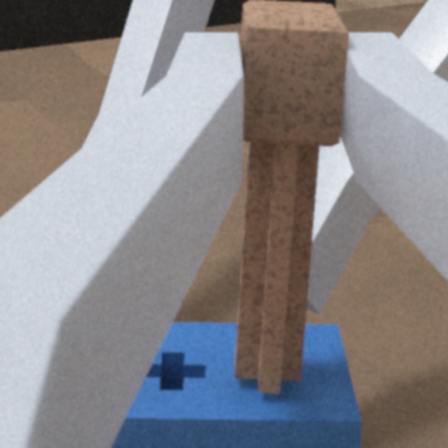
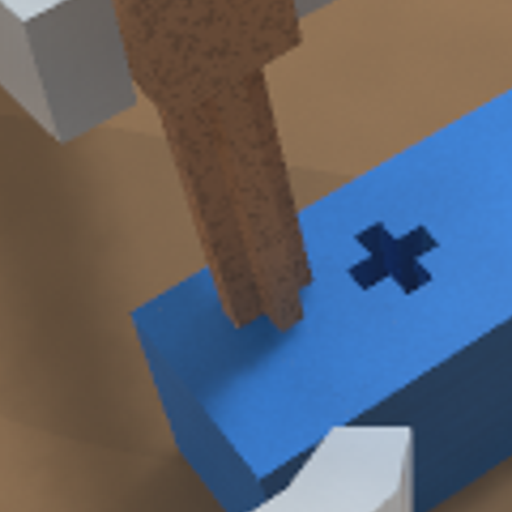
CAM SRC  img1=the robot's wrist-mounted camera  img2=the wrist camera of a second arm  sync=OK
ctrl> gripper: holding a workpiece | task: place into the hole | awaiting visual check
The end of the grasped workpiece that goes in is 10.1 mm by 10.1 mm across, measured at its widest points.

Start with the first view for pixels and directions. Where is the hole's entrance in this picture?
[172, 370]

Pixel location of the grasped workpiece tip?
[267, 374]

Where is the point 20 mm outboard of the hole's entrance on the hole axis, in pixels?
[173, 252]

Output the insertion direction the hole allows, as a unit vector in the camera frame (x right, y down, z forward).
[-0.02, 0.98, 0.17]

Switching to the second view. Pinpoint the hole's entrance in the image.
[393, 257]

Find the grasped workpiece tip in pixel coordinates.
[269, 297]

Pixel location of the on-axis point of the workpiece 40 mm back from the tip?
[197, 45]

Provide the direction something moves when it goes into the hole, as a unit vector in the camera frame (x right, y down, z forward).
[0.01, 0.58, 0.81]

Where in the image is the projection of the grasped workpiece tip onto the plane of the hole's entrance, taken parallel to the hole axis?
[270, 305]

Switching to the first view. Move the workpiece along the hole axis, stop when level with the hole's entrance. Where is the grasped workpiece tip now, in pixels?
[267, 383]

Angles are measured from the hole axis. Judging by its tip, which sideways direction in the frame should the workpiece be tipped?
Right

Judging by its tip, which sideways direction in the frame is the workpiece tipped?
Left

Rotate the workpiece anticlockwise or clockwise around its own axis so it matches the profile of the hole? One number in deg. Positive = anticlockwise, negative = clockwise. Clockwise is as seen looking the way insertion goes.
0

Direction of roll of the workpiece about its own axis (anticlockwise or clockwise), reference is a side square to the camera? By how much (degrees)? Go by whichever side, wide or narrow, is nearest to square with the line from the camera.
Anticlockwise, 6 degrees

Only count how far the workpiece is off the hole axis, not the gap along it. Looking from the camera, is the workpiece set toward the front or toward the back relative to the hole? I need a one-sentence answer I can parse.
It is set toward the front.
